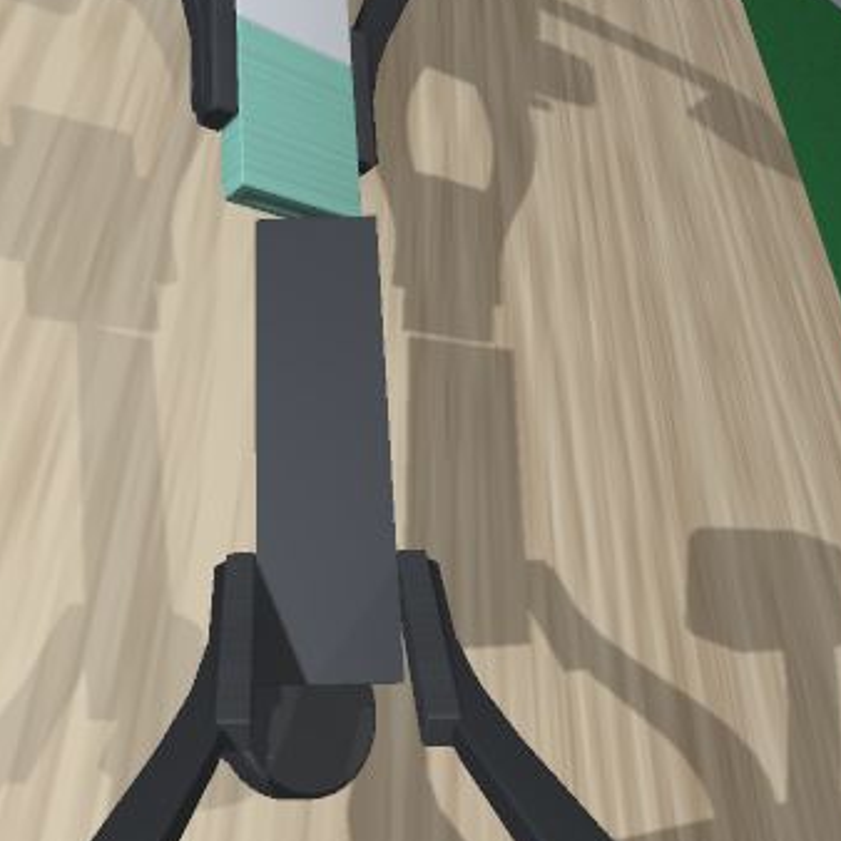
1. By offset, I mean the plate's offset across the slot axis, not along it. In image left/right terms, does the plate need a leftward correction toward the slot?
Yes
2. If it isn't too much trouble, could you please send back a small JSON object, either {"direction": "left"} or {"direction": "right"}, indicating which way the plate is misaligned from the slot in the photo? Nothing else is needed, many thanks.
{"direction": "right"}
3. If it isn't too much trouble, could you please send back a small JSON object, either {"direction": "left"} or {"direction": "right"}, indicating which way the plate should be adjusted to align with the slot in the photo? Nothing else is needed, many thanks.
{"direction": "left"}
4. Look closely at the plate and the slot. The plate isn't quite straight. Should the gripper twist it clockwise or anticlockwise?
clockwise
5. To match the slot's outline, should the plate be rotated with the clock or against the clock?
with
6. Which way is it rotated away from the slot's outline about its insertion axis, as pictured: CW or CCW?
CCW
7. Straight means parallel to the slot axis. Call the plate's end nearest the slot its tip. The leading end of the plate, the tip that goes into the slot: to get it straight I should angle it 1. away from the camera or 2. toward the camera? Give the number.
2
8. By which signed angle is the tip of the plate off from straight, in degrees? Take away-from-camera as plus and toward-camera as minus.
+4°
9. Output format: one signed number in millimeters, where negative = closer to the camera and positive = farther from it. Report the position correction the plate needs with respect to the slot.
-1.9
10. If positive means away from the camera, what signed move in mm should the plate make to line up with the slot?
-1.9 mm
